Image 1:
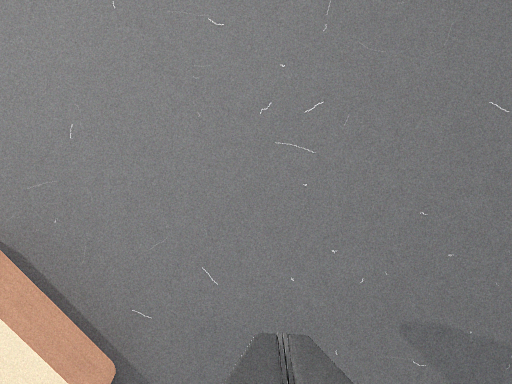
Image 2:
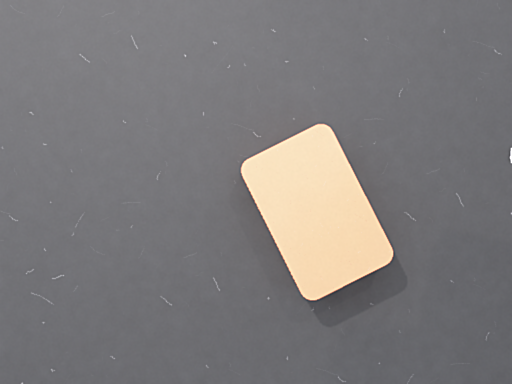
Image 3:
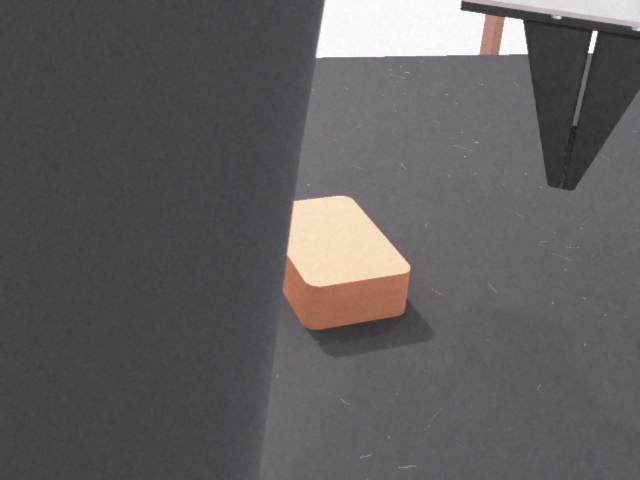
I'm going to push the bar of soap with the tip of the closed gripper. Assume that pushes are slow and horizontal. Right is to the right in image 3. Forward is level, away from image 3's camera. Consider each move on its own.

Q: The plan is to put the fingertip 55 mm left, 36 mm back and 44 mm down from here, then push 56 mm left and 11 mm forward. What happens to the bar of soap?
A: It slides, and turns clockwise by about 25° (seen from above).

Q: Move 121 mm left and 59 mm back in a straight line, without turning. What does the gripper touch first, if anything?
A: Nothing

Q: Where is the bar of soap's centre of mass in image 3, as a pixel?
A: (329, 257)

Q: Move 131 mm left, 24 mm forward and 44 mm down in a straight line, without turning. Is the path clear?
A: No.

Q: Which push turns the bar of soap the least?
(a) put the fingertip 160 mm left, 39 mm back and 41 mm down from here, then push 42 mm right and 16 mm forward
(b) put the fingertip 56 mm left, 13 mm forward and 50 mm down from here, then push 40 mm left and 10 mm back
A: (b)

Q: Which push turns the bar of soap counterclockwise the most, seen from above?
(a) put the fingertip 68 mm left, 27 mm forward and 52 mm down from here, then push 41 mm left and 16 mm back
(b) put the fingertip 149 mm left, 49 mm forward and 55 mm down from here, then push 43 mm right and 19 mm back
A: (a)

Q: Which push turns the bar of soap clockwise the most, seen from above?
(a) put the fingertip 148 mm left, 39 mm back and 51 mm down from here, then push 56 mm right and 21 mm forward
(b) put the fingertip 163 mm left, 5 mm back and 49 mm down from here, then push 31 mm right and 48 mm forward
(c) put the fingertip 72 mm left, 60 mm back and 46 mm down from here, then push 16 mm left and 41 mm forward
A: (b)

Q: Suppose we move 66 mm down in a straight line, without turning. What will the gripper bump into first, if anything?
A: The table
